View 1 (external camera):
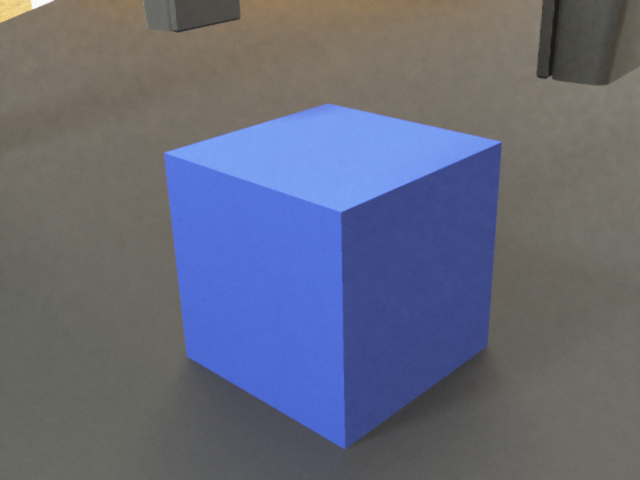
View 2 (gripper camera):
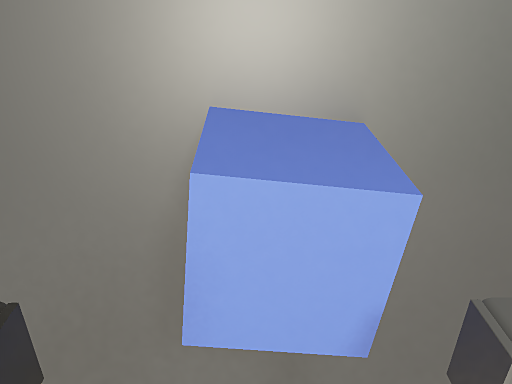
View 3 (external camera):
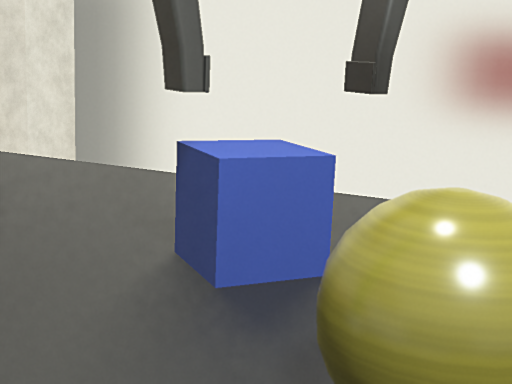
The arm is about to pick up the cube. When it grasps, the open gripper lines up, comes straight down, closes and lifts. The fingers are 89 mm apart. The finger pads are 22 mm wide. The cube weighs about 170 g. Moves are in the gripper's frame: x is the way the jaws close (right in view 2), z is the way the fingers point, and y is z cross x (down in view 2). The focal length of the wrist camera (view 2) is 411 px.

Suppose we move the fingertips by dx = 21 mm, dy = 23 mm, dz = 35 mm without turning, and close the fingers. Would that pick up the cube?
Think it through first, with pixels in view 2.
Open fingertips: (172, 308) and (456, 305)
Their height above the table: 50 mm
Way in: clear.
The fingers overlap it by 8 mm from their tips.
Width at the pads: 57 mm
Once gripped, the pads press on it head-on.
Weight: about 170 g
Center of mass: (282, 222), 19 mm horizontally from the middle of where it's gripped
The pads can hold that.
Answer: Yes
